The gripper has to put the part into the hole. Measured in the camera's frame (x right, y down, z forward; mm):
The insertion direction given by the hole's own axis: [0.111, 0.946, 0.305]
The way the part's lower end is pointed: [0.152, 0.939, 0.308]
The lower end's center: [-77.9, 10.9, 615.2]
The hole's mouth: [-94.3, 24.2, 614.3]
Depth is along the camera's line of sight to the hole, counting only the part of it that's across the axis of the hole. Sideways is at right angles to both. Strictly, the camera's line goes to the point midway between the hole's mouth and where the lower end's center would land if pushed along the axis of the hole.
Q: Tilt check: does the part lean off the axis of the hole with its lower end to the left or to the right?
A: right
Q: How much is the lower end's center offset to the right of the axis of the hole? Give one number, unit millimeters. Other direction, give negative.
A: 18
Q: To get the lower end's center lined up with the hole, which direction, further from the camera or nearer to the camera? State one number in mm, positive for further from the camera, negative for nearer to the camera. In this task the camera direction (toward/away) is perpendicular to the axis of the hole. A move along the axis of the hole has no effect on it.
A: -2
